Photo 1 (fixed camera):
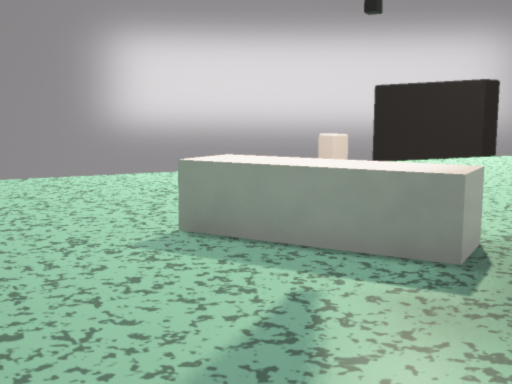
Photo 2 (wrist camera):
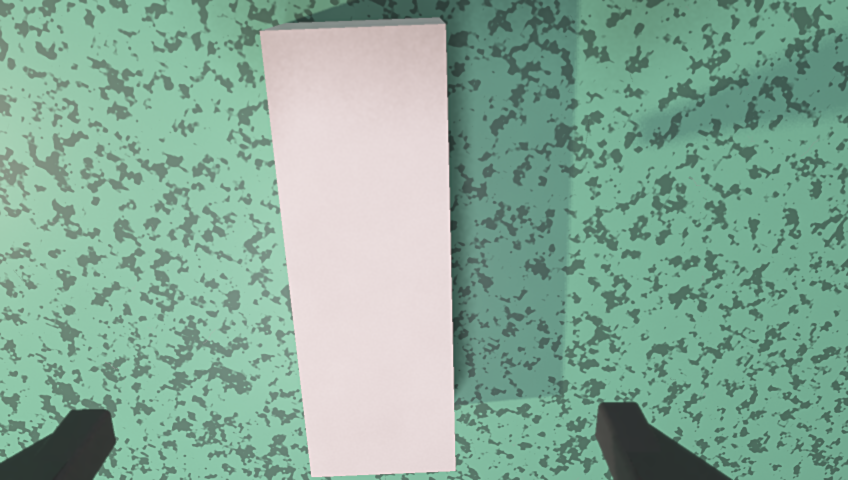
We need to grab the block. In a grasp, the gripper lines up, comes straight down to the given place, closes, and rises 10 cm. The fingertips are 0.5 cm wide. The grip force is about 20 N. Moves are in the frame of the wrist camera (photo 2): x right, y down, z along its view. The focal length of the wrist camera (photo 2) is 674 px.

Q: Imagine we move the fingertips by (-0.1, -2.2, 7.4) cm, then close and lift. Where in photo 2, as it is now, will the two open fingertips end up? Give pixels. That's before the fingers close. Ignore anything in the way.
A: (229, 279) and (528, 276)

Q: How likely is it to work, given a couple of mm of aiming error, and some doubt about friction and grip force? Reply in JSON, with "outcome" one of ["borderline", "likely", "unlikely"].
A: {"outcome": "borderline"}

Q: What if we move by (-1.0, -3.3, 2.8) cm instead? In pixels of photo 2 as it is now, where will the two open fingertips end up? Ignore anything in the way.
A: (126, 243) and (519, 240)

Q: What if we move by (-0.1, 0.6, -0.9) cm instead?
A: (84, 479) and (605, 471)

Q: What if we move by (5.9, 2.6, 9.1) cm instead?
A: (435, 427) and (708, 423)

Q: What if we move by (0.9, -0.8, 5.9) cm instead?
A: (248, 334) and (572, 330)
